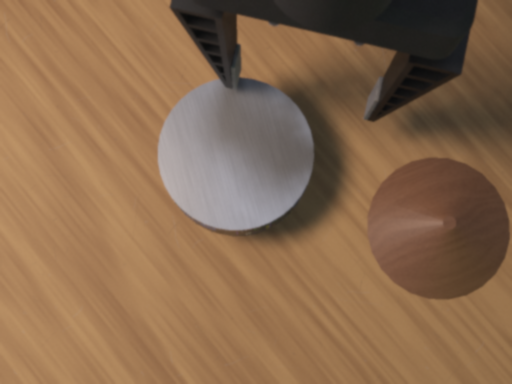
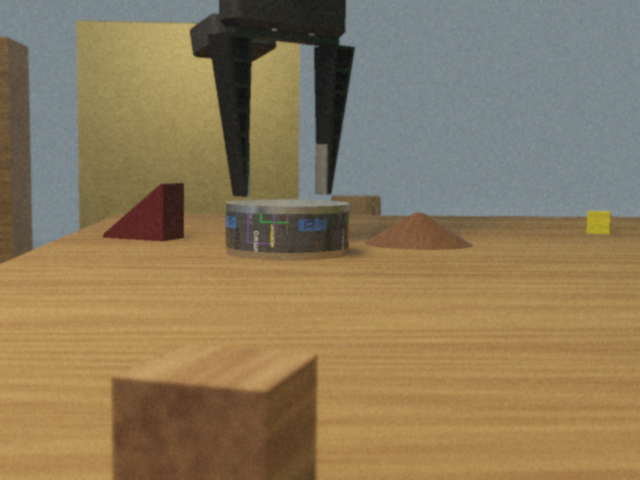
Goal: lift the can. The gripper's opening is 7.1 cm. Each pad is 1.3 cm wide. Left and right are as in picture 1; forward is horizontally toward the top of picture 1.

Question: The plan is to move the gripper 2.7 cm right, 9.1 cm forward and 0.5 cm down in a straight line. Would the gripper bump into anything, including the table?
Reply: Yes.
